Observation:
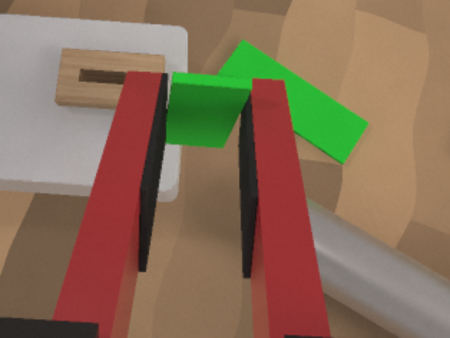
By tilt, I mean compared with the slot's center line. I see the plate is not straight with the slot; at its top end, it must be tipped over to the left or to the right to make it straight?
It must be tipped to the left.
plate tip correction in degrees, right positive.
4
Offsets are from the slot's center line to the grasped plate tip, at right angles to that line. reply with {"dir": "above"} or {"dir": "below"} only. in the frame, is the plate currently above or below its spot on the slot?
{"dir": "below"}
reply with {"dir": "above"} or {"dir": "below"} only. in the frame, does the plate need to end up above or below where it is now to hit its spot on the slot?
{"dir": "above"}
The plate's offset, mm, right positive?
22.1 mm
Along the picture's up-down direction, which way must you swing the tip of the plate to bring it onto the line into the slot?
Upward
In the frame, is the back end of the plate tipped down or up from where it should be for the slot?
up
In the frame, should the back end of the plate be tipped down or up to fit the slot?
down
